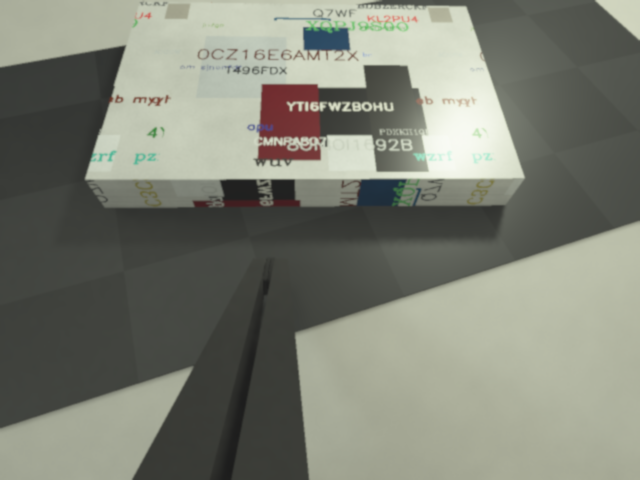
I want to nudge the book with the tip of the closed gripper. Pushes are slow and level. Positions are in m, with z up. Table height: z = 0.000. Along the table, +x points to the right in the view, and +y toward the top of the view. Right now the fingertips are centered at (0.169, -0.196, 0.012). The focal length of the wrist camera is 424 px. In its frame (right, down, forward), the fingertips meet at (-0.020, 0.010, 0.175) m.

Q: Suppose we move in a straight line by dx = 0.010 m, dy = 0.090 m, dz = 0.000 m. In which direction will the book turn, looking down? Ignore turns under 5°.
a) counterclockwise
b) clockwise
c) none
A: c

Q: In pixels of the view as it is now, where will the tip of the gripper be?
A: (301, 108)

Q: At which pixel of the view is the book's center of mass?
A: (307, 94)

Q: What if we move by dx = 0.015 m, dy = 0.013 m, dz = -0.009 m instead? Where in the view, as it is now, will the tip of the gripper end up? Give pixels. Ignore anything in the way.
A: (306, 248)

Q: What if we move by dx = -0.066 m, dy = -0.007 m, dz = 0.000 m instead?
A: (105, 276)

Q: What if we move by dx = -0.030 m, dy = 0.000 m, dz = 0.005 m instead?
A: (194, 258)
